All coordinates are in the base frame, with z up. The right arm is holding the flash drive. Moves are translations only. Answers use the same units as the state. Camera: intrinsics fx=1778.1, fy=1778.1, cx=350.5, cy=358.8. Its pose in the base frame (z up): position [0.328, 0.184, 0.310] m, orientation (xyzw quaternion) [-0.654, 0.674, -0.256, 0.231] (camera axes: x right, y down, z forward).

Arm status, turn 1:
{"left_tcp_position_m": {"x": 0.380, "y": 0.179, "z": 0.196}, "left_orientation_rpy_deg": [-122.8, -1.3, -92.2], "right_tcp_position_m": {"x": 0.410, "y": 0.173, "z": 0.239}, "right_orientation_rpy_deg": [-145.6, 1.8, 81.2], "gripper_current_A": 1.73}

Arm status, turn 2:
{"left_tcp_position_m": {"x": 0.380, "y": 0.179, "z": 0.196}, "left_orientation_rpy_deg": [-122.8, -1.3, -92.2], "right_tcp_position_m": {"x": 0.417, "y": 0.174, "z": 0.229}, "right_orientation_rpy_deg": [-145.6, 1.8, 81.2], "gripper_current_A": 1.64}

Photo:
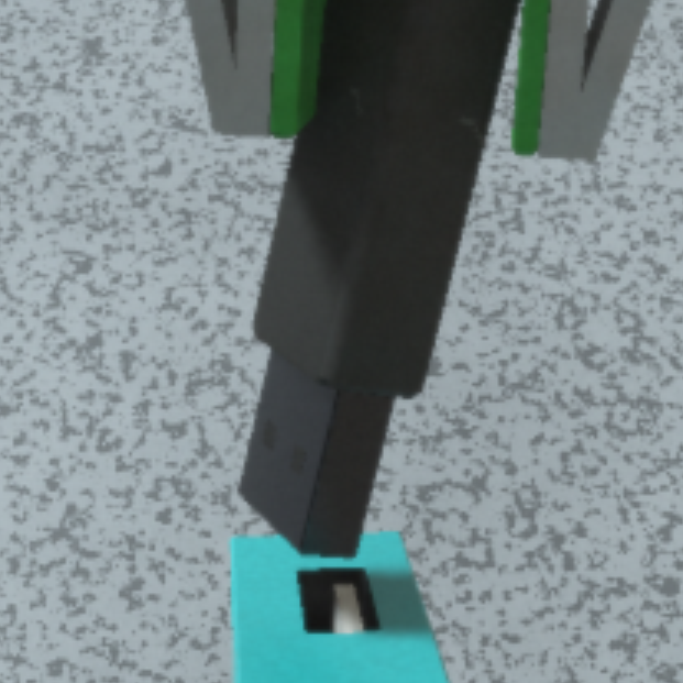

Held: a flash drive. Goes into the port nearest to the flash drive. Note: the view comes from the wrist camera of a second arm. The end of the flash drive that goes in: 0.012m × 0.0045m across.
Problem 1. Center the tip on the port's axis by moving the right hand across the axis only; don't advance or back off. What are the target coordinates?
{"x": 0.417, "y": 0.171, "z": 0.229}
